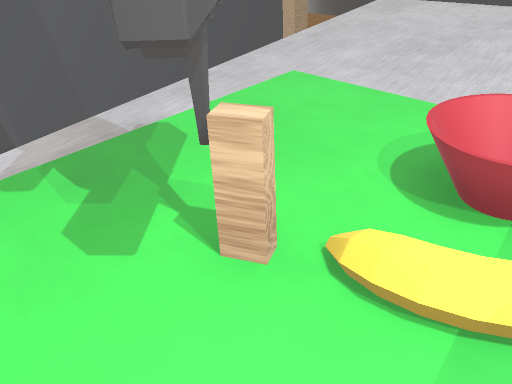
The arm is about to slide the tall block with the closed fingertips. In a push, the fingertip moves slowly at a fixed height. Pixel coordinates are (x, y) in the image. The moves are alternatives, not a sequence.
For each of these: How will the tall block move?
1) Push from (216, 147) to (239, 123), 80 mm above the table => It starts to tip over.
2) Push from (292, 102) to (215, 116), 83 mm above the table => It starts to tip over.
